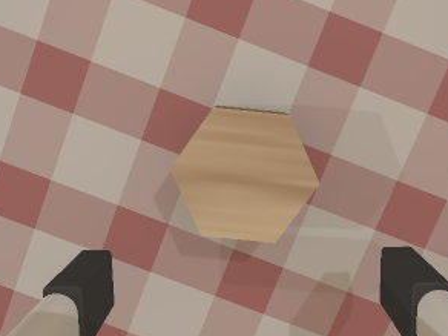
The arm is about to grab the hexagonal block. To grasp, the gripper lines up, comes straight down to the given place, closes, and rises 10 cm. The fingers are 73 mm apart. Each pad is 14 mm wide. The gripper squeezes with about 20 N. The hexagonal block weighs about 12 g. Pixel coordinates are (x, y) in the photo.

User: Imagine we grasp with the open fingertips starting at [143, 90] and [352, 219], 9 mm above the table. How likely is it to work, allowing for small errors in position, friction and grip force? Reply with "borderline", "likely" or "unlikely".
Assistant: likely
